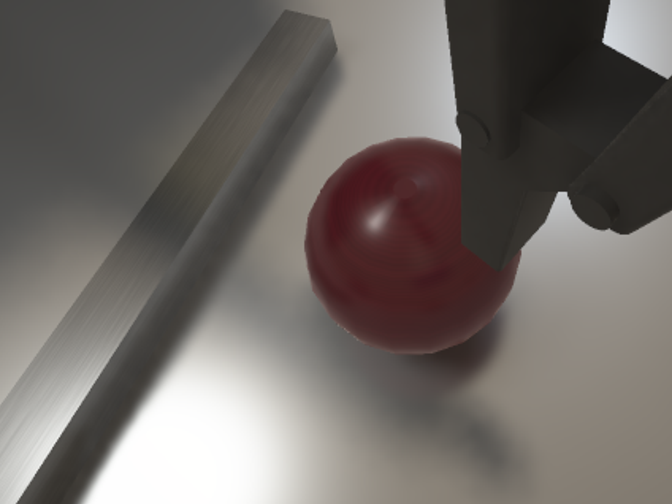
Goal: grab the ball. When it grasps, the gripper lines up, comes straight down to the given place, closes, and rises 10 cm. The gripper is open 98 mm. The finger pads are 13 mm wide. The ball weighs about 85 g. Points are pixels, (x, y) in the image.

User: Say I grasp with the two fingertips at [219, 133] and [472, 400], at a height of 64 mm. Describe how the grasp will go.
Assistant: The fingers miss it, and close on air.
